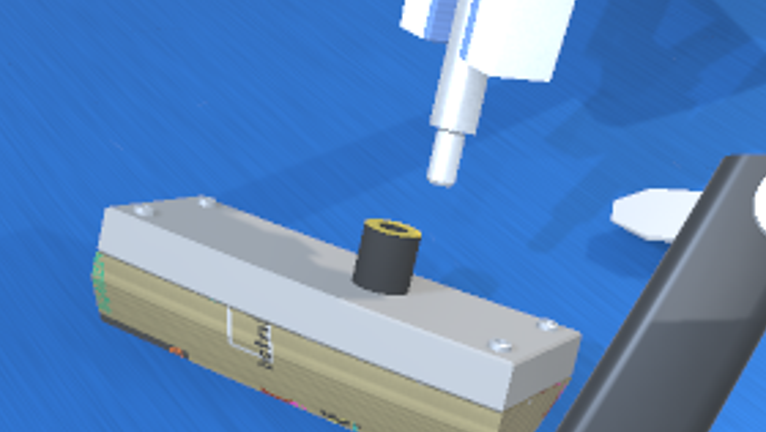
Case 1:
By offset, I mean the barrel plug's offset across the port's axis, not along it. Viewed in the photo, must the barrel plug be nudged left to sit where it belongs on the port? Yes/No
Yes
